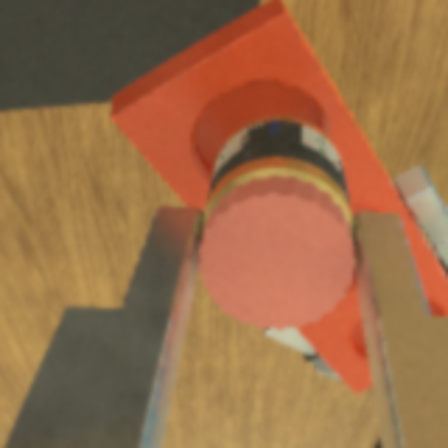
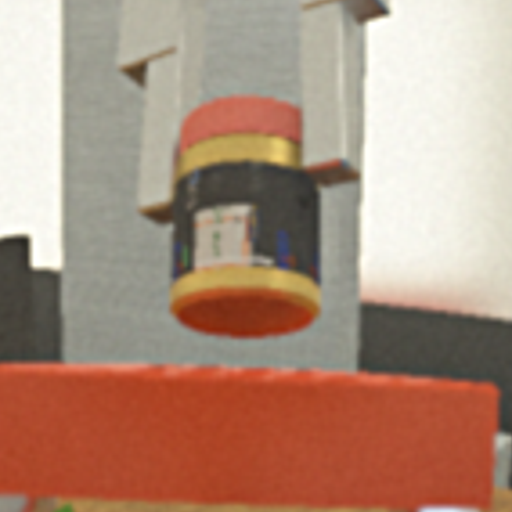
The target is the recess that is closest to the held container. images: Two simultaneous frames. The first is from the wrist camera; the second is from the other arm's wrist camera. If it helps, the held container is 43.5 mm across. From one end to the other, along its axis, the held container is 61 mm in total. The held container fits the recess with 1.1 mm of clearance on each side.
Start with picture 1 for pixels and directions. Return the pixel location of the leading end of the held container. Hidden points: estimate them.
[279, 174]
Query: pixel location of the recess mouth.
[260, 141]
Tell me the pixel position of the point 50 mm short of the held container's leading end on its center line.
[277, 244]
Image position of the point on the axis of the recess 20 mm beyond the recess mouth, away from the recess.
[267, 174]
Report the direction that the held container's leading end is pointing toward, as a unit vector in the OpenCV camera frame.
[-0.03, -0.45, 0.89]
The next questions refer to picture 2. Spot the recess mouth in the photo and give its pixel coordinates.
[236, 367]
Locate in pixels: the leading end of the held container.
[245, 318]
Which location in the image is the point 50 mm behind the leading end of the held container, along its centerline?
[247, 162]
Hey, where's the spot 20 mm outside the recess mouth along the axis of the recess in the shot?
[239, 299]
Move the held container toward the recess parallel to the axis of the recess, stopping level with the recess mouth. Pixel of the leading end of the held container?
[243, 368]
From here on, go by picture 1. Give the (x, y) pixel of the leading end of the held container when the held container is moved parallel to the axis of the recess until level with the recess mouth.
[273, 151]
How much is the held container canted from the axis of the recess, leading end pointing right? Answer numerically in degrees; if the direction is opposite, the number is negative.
6
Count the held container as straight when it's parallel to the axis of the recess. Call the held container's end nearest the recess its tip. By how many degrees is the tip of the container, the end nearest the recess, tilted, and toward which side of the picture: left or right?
6° to the right
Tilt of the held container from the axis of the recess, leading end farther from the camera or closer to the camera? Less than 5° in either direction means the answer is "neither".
farther
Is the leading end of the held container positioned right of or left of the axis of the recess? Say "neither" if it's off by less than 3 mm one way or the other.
right
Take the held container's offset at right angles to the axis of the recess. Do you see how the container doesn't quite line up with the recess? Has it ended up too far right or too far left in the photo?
It's ended up too far right.
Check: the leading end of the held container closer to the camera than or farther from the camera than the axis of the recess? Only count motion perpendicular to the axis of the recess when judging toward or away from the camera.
farther
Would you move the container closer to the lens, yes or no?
Yes
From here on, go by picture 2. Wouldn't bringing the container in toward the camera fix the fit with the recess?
No
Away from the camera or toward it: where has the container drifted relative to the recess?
Toward it
